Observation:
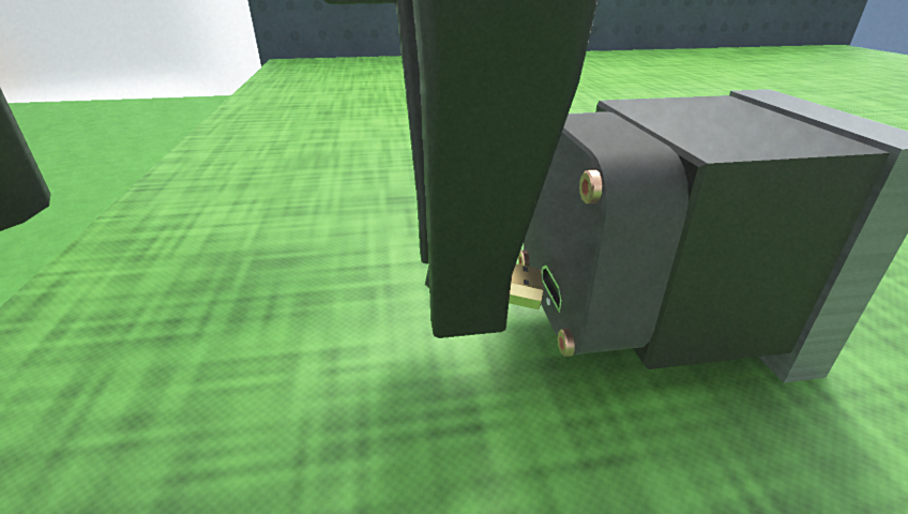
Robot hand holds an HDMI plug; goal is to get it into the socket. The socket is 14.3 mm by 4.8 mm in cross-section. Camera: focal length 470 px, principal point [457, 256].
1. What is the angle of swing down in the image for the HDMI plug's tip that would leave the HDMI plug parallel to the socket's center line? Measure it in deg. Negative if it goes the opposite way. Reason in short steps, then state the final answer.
Tip at [539, 286]
10 mm back along its center line: [501, 278]
If it were straight, that would be at [501, 290]
The difference has a component of 11.9 px up in the image
At about 3.99 px/mm, that's 11.9 / 3.99 = 3.0 mm
Its back end leans asin(3.0 / 10) = 17° that way, so its tip points down in the image
Answer: -17

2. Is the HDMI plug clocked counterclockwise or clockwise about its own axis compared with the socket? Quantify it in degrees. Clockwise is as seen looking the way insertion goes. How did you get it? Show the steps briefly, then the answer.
Across its tip, its midline runs from [537, 293] to [542, 279]
Matched to the socket, that would run from [537, 293] to [542, 279]
So it's rolled about 0°
Answer: 0 deg

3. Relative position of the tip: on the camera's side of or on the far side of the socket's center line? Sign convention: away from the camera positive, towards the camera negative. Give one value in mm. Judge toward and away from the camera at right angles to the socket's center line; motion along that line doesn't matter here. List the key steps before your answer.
Tip at [539, 286], socket at [551, 285]
Gap along the axis ≈ 4.6 mm
Pushed straight in, it lands at [557, 285]
Its miss has a component of 6.4 px towards the camera
Scale that way ≈ 1.25 px/mm
Offset = 6.4 / 1.25 = 5.1 mm
Answer: -5.1
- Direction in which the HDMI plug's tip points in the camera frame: [0.98, 0.22, 0.03]
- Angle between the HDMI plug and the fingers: 79 deg
